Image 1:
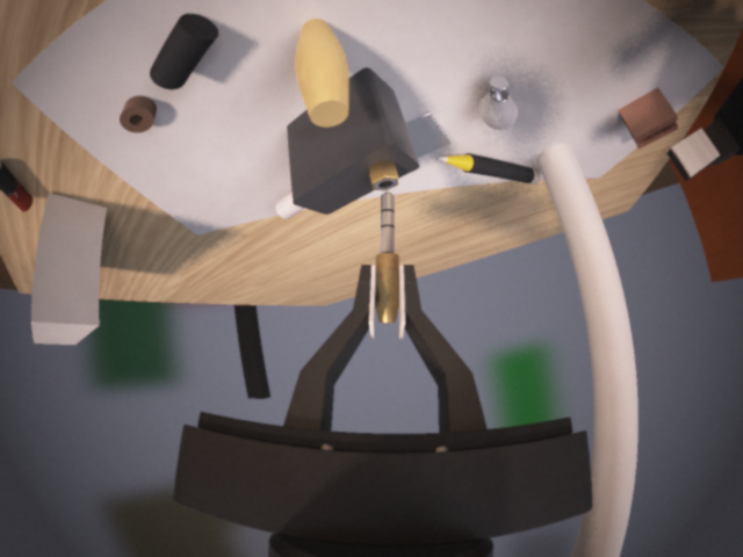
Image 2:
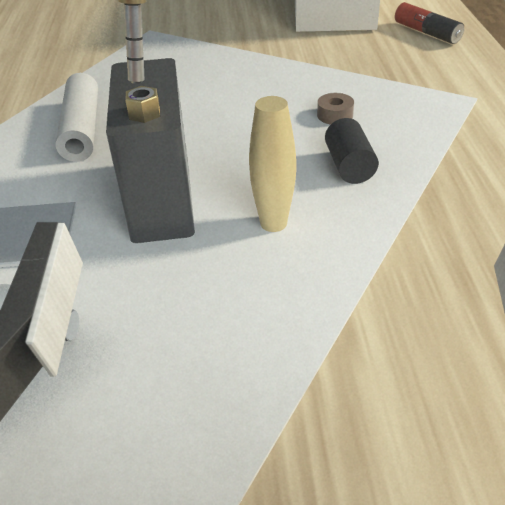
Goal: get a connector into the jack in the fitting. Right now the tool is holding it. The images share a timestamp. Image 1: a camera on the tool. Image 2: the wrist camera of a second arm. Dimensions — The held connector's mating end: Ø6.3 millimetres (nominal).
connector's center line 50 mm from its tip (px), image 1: (387, 301)
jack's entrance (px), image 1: (385, 184)
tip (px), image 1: (387, 194)
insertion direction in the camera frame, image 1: [-0.19, -0.96, 0.21]
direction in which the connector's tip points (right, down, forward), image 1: [0.02, -0.98, 0.20]
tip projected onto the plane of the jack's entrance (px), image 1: (385, 185)
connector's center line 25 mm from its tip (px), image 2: (133, 15)
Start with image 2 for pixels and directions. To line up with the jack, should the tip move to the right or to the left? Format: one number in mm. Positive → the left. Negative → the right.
-1.1
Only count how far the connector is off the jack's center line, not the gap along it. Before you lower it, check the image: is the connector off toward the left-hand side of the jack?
Yes
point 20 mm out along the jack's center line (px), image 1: (394, 222)
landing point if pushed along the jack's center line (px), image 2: (138, 92)
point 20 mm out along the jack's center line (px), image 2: (132, 45)
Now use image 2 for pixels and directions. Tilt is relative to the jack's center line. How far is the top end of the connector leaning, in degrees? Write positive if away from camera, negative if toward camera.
+10°
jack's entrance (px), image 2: (141, 93)
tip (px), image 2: (136, 81)
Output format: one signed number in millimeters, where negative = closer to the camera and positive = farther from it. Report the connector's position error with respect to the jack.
0.9
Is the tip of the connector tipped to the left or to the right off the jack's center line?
left
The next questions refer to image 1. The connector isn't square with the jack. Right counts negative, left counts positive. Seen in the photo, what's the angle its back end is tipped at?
12°
